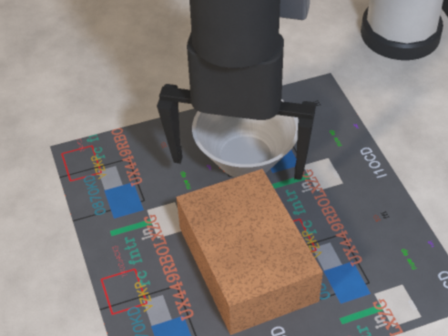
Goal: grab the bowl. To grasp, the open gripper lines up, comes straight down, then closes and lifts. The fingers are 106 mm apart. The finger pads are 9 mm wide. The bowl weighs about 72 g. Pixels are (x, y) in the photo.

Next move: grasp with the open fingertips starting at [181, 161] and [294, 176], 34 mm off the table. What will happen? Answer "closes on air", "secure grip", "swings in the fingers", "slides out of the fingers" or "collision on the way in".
slides out of the fingers
